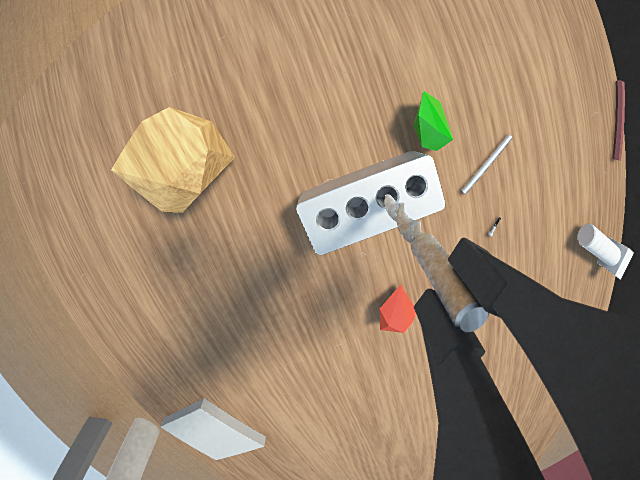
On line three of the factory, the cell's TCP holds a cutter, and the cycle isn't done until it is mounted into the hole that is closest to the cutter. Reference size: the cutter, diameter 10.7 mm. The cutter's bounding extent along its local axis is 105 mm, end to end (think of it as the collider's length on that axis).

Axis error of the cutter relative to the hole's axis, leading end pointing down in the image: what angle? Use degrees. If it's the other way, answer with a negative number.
-3
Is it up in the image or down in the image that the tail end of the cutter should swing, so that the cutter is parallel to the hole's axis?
Up
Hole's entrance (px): (387, 197)
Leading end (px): (390, 201)
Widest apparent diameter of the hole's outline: 21 px
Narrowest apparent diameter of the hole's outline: 20 px
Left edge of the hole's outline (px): (377, 196)
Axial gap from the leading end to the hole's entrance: 10 mm
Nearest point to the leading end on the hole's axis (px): (391, 201)
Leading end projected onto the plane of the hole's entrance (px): (387, 197)
